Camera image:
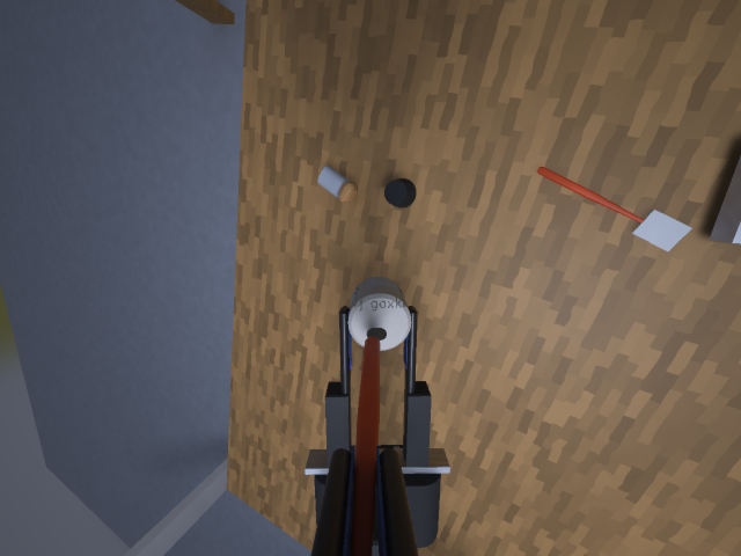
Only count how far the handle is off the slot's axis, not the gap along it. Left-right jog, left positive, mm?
-2.7 mm

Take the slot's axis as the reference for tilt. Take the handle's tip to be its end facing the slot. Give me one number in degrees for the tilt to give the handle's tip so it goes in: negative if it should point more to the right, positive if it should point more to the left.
+3°
